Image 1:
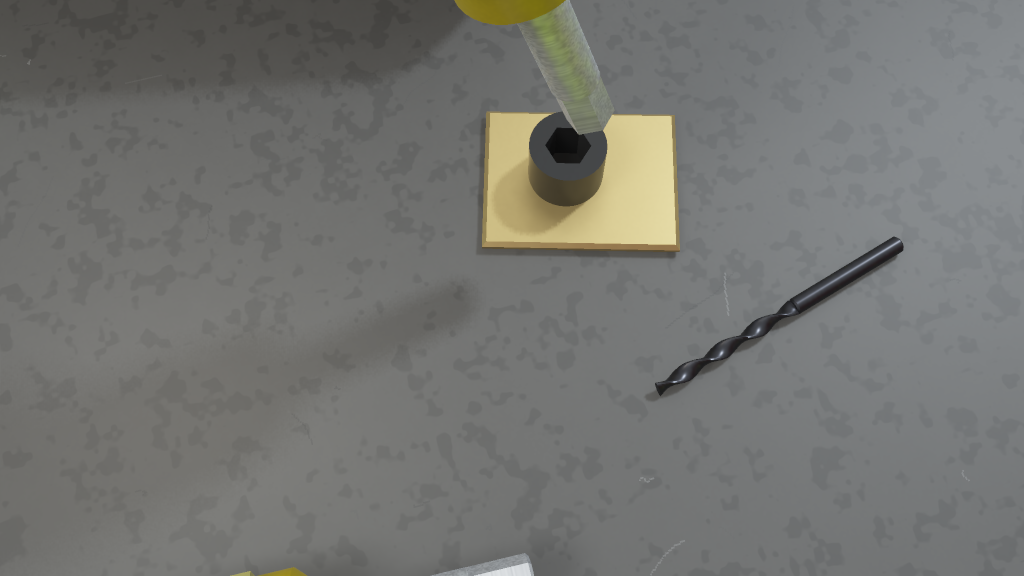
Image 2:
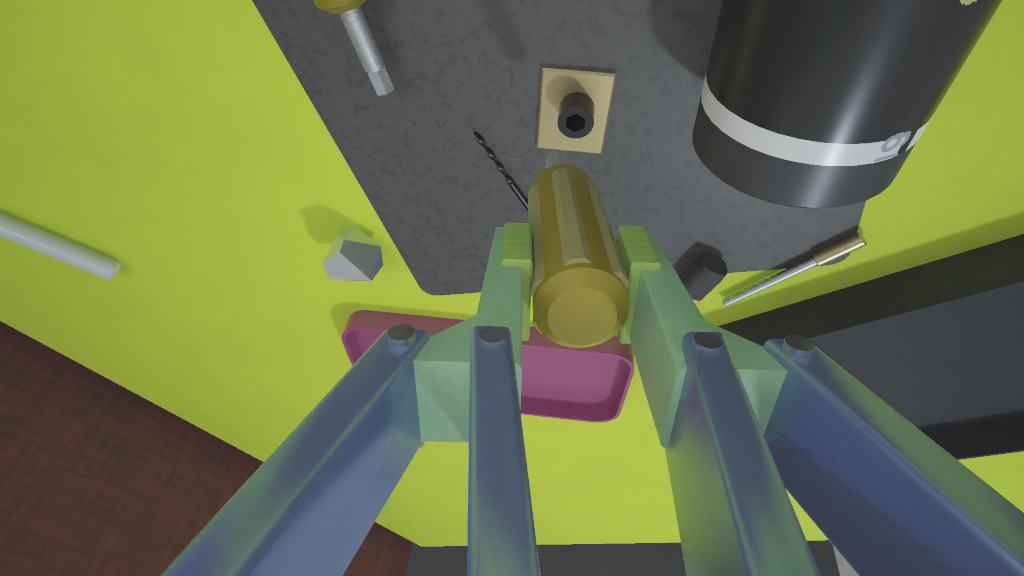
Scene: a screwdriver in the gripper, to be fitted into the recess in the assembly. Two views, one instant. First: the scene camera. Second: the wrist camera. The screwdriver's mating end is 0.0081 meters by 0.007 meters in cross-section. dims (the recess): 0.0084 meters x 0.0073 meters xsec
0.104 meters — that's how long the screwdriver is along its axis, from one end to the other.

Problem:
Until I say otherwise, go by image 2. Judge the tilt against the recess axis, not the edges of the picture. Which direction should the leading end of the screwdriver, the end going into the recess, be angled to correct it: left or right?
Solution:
right
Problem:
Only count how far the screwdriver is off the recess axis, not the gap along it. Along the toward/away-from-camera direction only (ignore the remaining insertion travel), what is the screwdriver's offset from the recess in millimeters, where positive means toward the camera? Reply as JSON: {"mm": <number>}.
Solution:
{"mm": -2.7}
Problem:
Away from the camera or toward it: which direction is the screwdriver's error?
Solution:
Away from the camera.
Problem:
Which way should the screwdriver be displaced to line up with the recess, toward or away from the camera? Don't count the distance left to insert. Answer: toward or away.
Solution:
toward
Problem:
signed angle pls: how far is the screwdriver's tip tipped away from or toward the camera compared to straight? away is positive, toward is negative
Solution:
+18.7°
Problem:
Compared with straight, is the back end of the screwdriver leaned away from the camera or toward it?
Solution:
Toward the camera
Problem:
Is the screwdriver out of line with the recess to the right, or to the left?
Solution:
left
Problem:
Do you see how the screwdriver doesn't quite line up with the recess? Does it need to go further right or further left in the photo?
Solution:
It needs to go further right.
